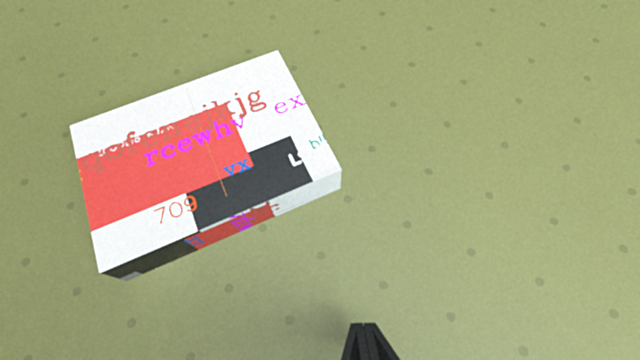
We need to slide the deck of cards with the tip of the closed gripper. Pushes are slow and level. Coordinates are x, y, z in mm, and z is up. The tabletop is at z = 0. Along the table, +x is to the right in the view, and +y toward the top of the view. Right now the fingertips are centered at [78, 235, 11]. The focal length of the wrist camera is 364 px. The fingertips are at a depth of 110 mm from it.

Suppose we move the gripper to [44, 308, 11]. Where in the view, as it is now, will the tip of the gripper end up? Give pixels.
[264, 135]

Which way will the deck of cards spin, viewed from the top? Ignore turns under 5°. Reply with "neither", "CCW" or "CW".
CCW

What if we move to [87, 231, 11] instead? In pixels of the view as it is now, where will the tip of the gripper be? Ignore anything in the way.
[393, 356]

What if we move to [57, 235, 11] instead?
[292, 342]
